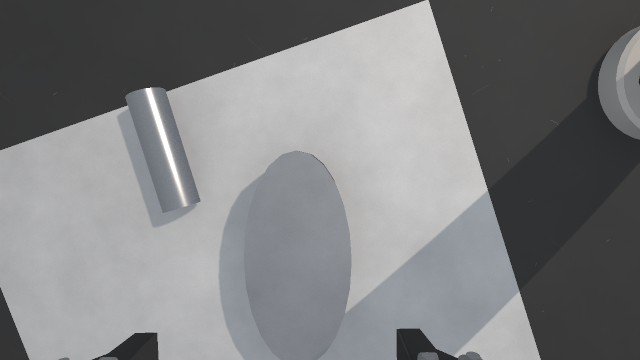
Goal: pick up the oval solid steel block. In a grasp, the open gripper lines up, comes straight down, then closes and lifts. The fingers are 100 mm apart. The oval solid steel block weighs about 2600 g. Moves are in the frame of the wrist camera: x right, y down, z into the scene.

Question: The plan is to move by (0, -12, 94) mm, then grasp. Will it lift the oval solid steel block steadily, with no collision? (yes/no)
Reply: no

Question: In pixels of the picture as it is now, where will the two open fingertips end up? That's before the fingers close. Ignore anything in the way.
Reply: (221, 270) and (367, 267)

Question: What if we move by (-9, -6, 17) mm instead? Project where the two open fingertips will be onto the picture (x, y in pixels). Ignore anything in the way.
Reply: (156, 323) and (370, 319)

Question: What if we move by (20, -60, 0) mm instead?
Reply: (206, 212) and (444, 207)

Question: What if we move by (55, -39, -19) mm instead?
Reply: (285, 274) and (560, 269)

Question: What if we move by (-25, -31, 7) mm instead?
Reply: (108, 276) and (334, 272)
